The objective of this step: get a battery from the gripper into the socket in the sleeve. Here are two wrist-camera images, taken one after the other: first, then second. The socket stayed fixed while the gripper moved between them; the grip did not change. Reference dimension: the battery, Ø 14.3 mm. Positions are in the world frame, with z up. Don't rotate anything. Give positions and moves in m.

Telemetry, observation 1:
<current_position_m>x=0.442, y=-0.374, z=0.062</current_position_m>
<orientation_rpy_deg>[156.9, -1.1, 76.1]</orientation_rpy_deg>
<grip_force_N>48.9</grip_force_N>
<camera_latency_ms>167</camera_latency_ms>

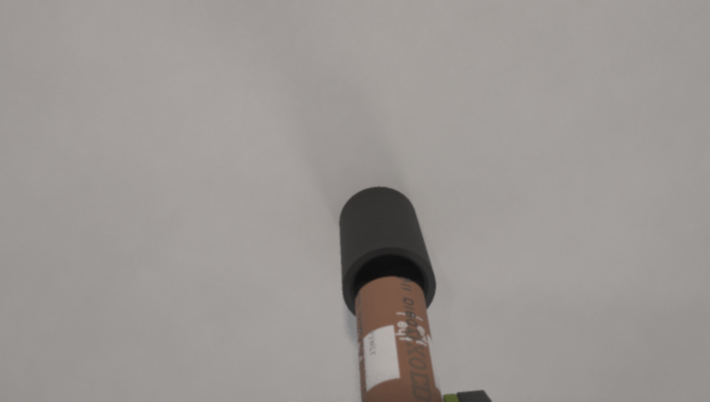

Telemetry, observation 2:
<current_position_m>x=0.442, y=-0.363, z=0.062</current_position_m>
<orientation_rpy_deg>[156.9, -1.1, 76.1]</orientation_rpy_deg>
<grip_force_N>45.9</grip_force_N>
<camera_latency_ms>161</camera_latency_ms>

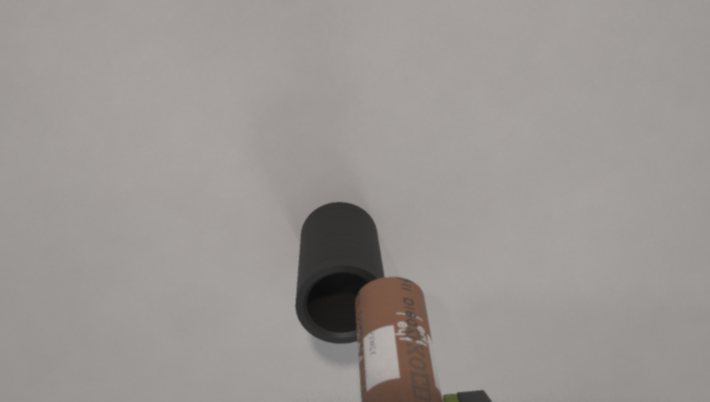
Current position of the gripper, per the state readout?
x=0.442, y=-0.363, z=0.062

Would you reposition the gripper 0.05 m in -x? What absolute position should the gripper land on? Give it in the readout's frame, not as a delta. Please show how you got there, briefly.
Now at x=0.442, y=-0.363, z=0.062
Move by x=-0.050, y=0.000, z=0.000
x: 0.442 - 0.050 = 0.392
y: -0.363 + 0.000 = -0.363
z: 0.062 + 0.000 = 0.062
So: x=0.392, y=-0.363, z=0.062
